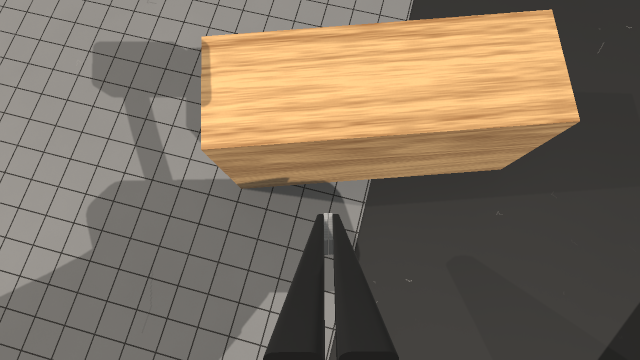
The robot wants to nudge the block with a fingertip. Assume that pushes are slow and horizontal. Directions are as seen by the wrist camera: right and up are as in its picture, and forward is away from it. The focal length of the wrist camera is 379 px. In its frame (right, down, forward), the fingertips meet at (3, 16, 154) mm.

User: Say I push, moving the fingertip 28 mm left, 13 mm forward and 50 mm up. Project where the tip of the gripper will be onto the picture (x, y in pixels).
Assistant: (264, 103)

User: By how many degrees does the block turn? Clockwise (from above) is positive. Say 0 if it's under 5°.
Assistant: 15
